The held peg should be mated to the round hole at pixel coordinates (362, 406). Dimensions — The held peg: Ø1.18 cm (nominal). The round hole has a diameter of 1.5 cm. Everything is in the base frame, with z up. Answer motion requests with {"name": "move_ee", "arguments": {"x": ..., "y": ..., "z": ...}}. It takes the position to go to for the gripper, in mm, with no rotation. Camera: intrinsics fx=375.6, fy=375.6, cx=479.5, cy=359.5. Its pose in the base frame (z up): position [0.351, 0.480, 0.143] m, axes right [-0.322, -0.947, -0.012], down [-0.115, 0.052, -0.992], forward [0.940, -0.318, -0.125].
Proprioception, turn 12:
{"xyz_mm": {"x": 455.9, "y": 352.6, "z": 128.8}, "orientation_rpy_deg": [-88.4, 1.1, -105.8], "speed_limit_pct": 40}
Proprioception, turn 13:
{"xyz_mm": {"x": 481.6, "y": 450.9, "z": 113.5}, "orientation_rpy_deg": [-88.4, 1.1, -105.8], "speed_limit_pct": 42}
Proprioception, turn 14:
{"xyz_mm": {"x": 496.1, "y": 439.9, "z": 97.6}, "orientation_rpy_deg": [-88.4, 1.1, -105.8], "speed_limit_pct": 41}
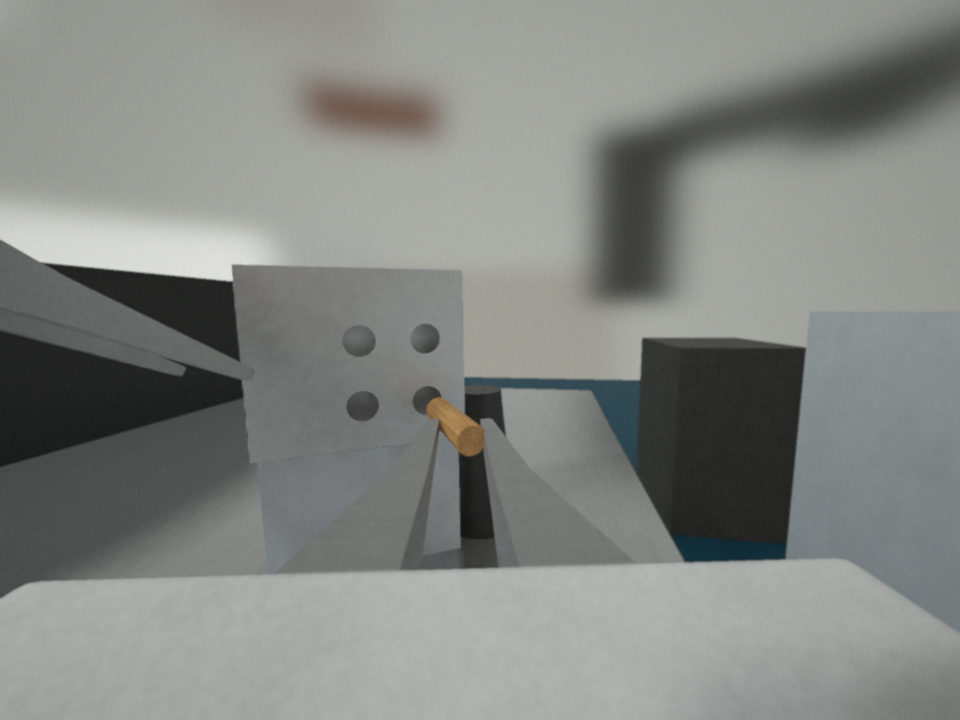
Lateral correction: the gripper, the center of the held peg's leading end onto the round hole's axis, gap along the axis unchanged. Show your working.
Now at {"x": 496.1, "y": 439.9, "z": 97.6}
Move by {"x": 0.0, "y": 34.0, "z": 1.9}
x: 496.1 + 0.0 = 496.1
y: 439.9 + 34.0 = 473.9
z: 97.6 + 1.9 = 99.5
Answer: {"name": "move_ee", "arguments": {"x": 496.1, "y": 473.9, "z": 99.5}}
